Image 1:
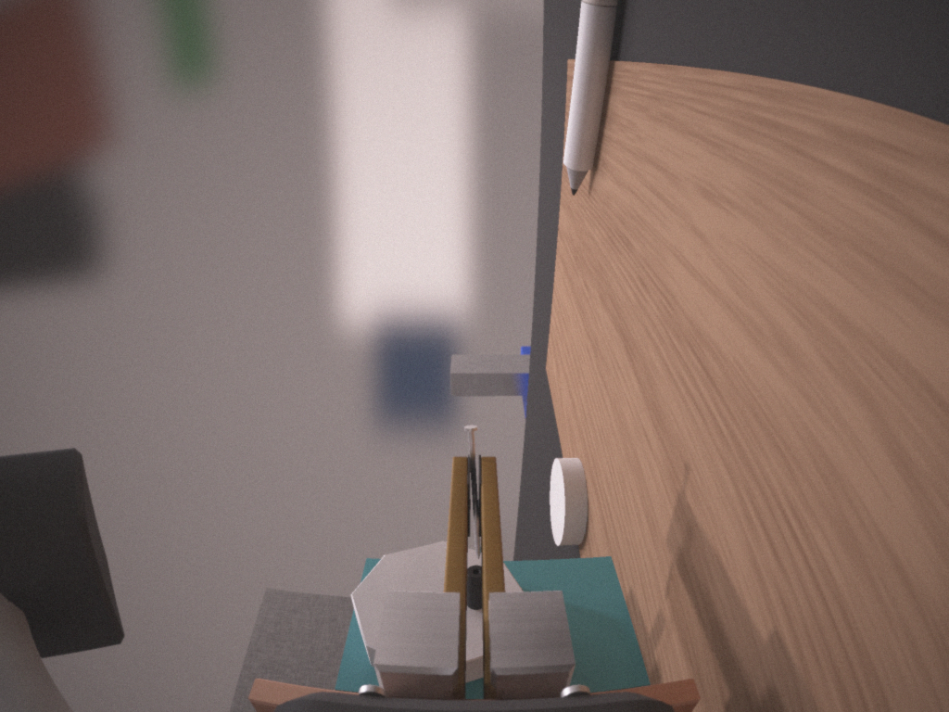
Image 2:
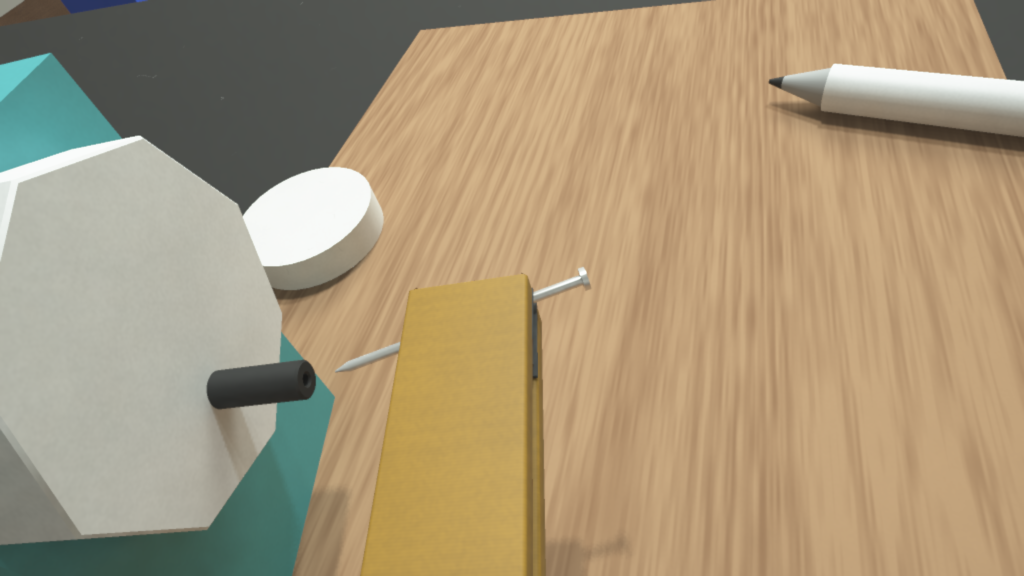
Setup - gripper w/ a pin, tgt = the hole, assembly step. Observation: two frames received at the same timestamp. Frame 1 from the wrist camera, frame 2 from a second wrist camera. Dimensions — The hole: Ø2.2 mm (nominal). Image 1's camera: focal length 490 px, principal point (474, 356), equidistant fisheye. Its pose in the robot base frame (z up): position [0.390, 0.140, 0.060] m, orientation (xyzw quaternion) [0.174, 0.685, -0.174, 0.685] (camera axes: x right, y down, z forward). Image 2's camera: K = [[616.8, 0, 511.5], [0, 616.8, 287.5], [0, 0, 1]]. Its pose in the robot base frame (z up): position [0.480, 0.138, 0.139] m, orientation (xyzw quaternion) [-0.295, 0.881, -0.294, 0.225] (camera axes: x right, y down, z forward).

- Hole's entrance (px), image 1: (476, 571)
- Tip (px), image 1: (478, 559)
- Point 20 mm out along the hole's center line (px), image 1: (476, 527)
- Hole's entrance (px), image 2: (307, 379)
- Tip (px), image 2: (335, 371)
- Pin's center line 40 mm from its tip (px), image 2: (552, 290)
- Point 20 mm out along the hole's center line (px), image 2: (417, 366)
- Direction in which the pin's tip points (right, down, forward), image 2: [-0.94, 0.35, 0.05]
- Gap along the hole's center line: 5 mm
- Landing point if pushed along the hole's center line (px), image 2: (311, 374)
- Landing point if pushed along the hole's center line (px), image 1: (478, 568)
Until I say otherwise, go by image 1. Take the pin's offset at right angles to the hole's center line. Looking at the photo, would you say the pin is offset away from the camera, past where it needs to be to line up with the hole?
Yes
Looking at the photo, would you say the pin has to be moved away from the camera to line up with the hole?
No
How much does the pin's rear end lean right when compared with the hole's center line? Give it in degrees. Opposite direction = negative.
-3
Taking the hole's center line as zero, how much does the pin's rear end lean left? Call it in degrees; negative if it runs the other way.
+3
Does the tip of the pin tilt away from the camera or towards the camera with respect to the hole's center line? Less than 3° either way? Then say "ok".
Towards
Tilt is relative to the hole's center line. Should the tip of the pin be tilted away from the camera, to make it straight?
Yes
